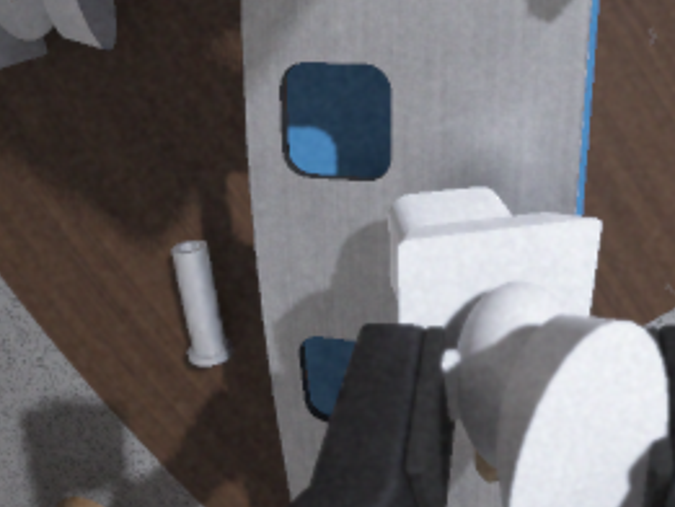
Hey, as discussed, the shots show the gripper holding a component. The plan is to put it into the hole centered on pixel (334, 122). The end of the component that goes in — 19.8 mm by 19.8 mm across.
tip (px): (440,234)
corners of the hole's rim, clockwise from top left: (278,61), (391,64), (392,183), (283,176)
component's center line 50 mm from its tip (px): (542,422)
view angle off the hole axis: 25 degrees
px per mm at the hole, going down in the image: 5.2
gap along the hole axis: 9 mm
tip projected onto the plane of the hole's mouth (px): (450,218)
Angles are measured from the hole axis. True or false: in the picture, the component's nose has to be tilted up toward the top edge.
False
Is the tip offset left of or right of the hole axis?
right
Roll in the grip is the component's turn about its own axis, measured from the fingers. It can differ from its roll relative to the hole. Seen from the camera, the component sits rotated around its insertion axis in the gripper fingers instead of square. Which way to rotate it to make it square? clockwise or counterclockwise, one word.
counterclockwise
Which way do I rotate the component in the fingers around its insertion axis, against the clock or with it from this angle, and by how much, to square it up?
Against the clock, 6°
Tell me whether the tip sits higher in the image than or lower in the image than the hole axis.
lower
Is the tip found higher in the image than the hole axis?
no
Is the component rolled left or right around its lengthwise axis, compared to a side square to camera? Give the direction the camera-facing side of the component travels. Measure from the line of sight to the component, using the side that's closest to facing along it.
right
